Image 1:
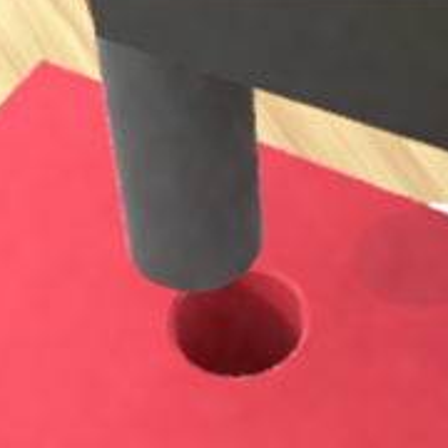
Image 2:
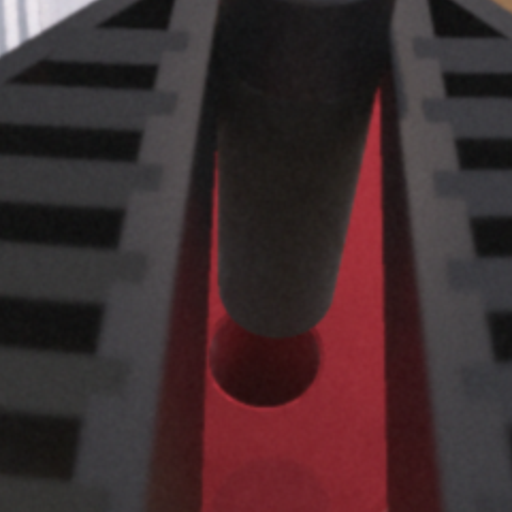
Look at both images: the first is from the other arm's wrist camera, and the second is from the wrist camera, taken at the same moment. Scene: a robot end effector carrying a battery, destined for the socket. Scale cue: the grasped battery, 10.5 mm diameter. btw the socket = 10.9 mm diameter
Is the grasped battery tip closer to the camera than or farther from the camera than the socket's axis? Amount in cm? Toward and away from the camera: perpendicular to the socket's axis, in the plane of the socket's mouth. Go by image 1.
farther, 0.05 cm

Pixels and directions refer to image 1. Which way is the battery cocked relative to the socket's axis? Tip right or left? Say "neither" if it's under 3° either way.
neither

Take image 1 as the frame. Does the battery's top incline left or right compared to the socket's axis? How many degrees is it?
right, 1°

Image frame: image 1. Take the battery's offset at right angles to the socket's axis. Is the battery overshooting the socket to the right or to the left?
left

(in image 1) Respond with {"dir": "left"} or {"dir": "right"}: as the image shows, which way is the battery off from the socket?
{"dir": "left"}
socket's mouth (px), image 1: (239, 319)
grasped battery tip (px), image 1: (196, 243)
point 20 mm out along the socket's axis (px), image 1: (221, 156)
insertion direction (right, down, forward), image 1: [0.00, 0.69, 0.73]
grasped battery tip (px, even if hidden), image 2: (276, 287)
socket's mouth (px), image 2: (264, 355)
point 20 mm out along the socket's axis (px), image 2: (264, 257)
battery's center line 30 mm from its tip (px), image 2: (297, 86)
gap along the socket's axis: 0.99 cm
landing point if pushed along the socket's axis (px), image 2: (275, 332)
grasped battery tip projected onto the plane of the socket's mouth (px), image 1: (206, 318)
